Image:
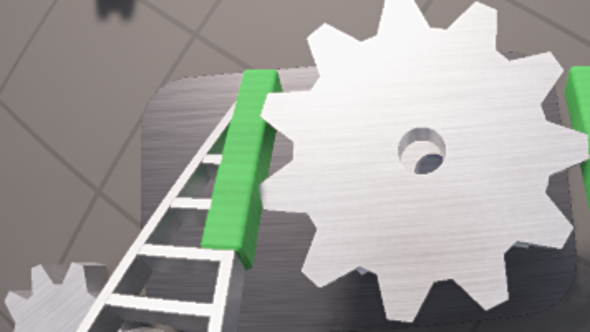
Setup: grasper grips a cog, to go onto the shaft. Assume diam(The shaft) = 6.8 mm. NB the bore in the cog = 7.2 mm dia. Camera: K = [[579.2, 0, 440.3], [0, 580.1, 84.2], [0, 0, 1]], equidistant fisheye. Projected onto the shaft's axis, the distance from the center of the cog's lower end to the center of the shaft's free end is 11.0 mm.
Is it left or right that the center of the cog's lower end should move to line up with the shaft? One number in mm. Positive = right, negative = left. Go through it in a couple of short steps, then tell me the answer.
Bottom at (422, 161), shaft at (432, 171)
Gap along the axis ≈ 11.0 mm
Pushed straight on, it lands at (422, 169)
Its miss has a component of 10.0 px left
Scale that way ≈ 5.39 px/mm
Offset = 10.0 / 5.39 = 1.9 mm
=> +1.9

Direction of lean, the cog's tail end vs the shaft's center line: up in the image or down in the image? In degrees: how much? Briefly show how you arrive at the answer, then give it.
Bottom at (422, 161)
10 mm back along its center line: (422, 152)
If it were straight, that would be at (422, 152)
The difference has a component of 0.2 px up in the image
At about 6.59 px/mm, that's 0.2 / 6.59 = 0.0 mm
Its tail end leans asin(0.0 / 10) = 0° that way
=> 0°

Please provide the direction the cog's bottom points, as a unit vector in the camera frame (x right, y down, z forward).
[-0.03, 0.27, 0.96]

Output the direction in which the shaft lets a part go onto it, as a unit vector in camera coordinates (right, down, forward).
[-0.03, 0.27, 0.96]

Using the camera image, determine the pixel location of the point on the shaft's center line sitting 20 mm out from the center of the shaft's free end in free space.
(434, 155)

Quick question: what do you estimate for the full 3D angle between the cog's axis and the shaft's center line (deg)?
0
